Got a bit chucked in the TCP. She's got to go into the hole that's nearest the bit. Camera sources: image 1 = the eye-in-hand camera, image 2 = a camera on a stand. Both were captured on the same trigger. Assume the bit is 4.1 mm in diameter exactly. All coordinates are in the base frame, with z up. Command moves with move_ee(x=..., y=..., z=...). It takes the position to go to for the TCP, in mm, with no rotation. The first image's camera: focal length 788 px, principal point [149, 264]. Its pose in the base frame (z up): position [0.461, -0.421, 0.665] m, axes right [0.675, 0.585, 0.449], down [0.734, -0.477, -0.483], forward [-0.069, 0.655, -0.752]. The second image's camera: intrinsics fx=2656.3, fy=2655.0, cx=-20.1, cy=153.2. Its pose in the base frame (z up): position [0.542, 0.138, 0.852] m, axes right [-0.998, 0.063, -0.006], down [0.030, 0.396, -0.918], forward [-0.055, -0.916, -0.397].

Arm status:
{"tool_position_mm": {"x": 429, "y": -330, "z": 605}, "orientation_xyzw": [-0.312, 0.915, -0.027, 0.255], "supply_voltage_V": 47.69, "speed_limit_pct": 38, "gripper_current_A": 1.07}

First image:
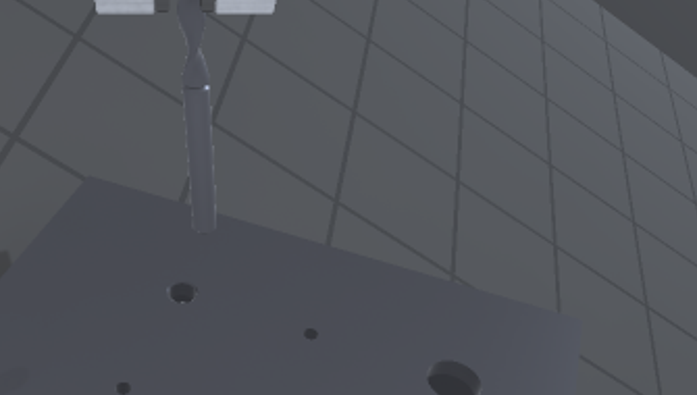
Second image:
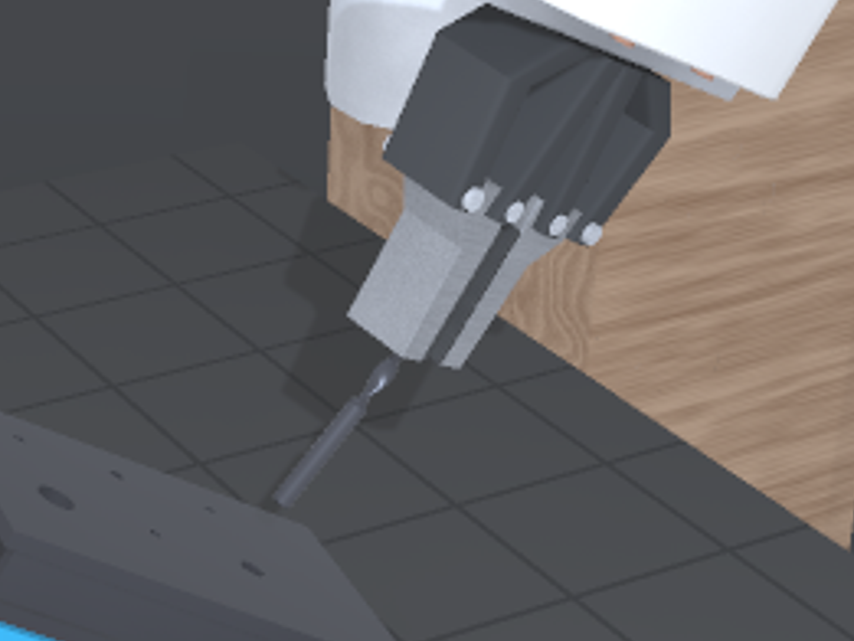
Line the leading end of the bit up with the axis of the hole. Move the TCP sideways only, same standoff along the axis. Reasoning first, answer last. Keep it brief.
Now at {"x": 429, "y": -330, "z": 605}
Move by {"x": -2, "y": -2, "z": -2}
x: 429 - 2 = 427
y: -330 - 2 = -332
z: 605 - 2 = 603
So: move_ee(x=427, y=-332, z=603)
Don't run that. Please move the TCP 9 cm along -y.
move_ee(x=429, y=-420, z=605)
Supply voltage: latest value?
47.69 V
